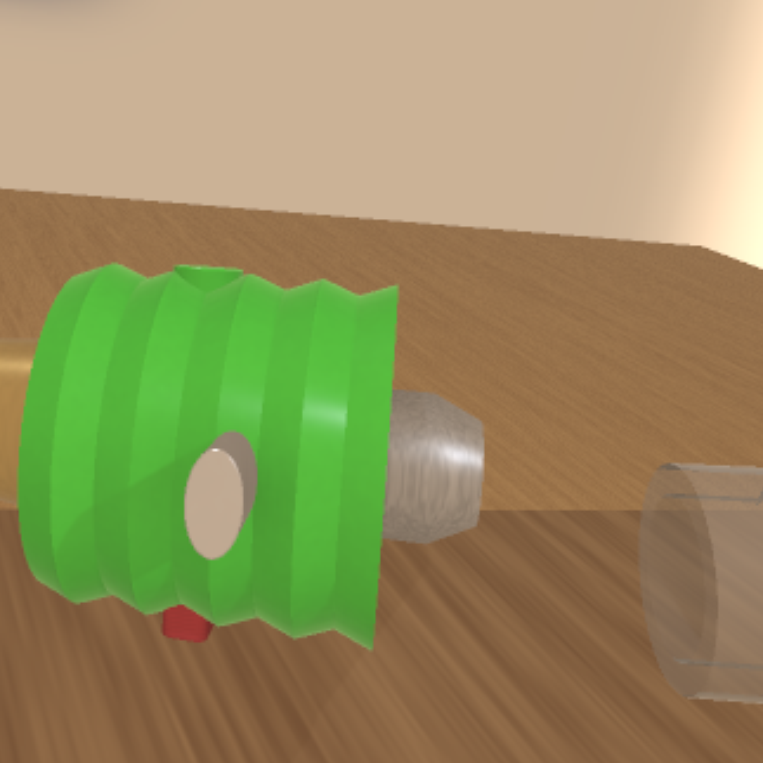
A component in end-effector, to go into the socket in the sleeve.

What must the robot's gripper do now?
Tilt the component's back end 4° toward the bottom of the picture and 4° nearer to the camera, pivoting on its leading end. Move the component 6.0 mm toward the bottom of the picture. Then push it straight in.
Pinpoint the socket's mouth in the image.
(674, 576)
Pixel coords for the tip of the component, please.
(478, 473)
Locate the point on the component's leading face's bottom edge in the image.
(475, 526)
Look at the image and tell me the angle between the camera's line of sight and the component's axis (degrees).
85°
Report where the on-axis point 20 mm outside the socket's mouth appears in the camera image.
(357, 556)
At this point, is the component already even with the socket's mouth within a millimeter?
No
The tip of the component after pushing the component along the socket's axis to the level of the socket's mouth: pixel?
(666, 482)
